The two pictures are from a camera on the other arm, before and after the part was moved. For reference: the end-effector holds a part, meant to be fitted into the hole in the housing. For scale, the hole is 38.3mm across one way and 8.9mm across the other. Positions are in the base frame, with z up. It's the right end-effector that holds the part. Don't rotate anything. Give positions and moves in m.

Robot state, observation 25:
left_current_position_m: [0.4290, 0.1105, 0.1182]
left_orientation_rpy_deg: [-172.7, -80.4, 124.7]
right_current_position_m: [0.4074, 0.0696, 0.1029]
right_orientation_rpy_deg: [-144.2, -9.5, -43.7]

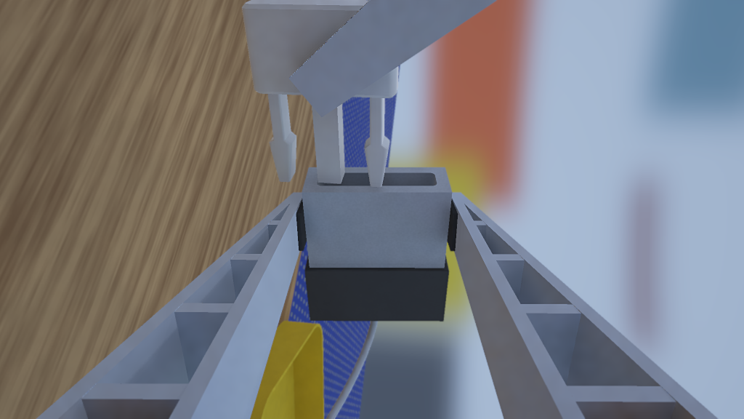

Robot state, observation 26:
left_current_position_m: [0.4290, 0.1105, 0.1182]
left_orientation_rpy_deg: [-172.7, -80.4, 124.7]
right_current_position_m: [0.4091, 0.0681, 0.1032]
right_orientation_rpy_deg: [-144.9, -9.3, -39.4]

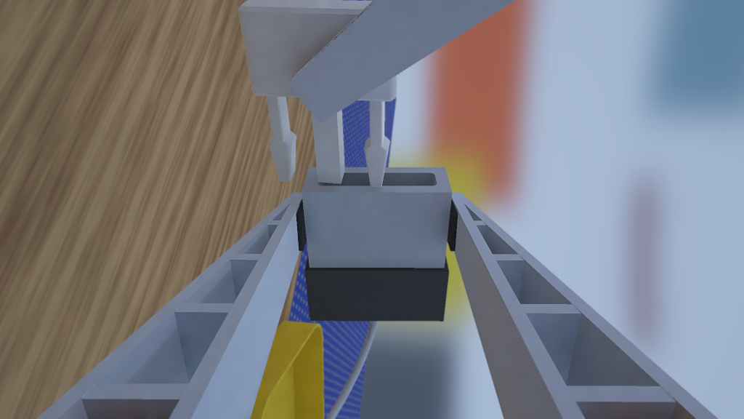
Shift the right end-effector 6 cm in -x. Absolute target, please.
[0.3491, 0.0681, 0.1032]
